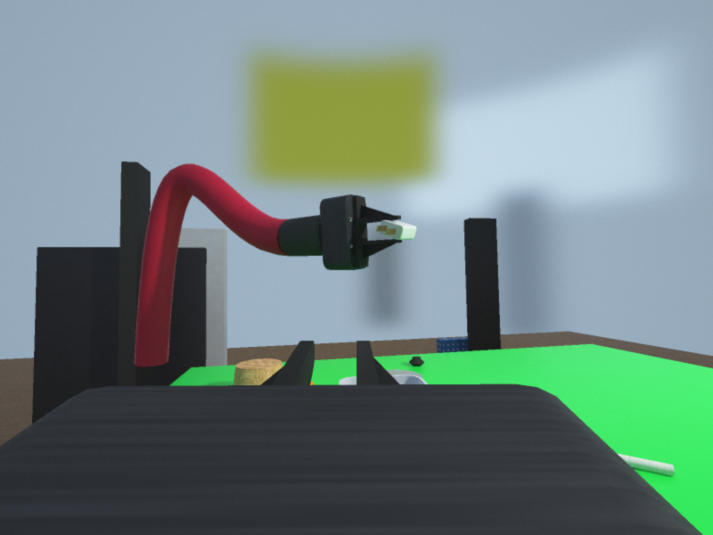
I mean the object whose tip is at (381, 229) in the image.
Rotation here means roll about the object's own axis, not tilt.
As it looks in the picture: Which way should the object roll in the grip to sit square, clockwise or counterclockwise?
counterclockwise
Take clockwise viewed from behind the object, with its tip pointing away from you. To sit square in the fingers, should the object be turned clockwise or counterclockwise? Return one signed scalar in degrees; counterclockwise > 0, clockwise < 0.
-19
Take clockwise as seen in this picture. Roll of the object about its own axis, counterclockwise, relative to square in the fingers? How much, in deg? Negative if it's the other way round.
-19
